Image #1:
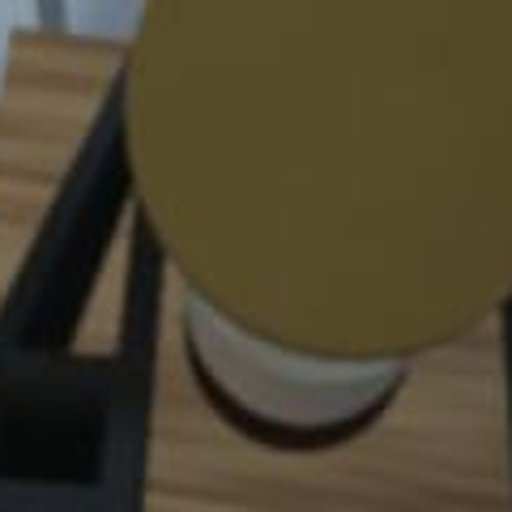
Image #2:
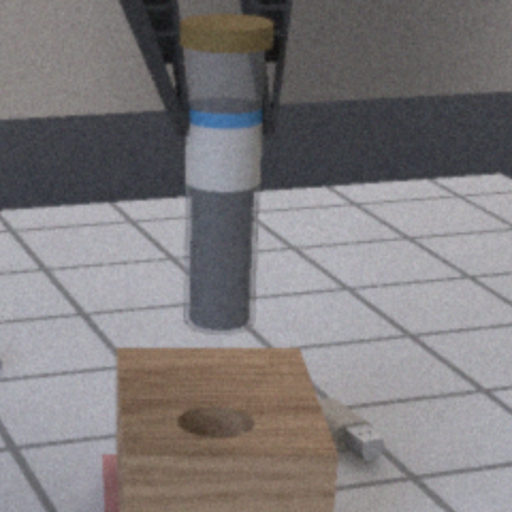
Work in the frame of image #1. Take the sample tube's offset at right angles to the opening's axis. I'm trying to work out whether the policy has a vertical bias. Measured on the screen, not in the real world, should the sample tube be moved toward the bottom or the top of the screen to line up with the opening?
Top
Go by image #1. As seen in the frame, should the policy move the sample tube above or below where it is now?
Above
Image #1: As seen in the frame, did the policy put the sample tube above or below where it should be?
Below
